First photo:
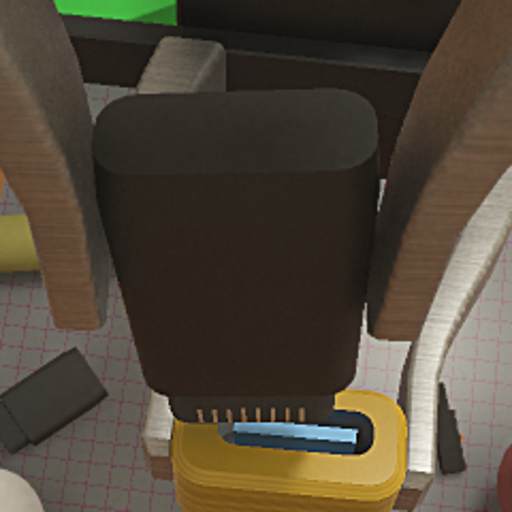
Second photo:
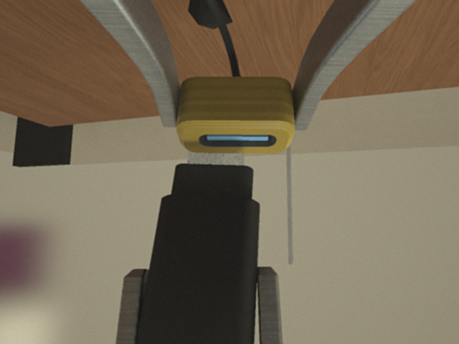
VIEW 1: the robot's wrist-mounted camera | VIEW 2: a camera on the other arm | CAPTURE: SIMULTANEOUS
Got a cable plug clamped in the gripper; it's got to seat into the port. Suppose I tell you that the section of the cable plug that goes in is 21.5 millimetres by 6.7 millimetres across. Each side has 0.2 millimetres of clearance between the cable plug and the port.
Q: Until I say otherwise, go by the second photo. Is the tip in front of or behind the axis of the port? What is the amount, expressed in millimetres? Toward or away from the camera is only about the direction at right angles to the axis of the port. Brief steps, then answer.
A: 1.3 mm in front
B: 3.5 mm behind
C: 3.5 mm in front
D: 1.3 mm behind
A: The second photo: tip at (214, 169), port at (237, 140)
The first photo: tip at (251, 400), port at (295, 427)
Let g be the gap along the axis, d the offset away from the second photo's camera, and s the offset to the right in the second photo
s ≈ -6.3 mm
In the second photo it looks 7.7 mm out along the axis: 0.87 g + 0.49 d + 0.02 s = 7.7
In the first photo it looks 2.6 mm out along the axis: 0.47 g - 0.88 d + 0.03 s = 2.6
Solving: g = 8.3 mm, d = 1.3 mm
Answer: D
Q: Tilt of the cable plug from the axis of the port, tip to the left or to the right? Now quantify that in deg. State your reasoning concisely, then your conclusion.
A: Tip at (214, 169)
30 mm back along its center line: (201, 284)
If it were straight, that would be at (209, 284)
The difference has a component of 7.9 px to the left
At about 4.23 px/mm, that's 7.9 / 4.23 = 1.9 mm
Its tail end leans asin(1.9 / 30) = 4° that way, so its tip points to the right
Answer: right, 4°
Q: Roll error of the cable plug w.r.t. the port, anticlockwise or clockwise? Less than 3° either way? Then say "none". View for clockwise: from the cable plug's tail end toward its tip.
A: anticlockwise
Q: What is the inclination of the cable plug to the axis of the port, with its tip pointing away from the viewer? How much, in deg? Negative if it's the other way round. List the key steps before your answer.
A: If it were straight, the cable plug would be seen about 66° from end-on
It's seen about 67° from end-on
Its tail end leans 67 - 66 = 1° away from the viewer, so its tip points toward the viewer
Answer: -1
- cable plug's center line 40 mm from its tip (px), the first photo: (237, 187)
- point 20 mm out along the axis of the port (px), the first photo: (307, 350)
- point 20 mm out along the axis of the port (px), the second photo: (237, 209)
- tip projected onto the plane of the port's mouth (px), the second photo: (215, 142)
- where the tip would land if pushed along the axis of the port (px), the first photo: (250, 430)
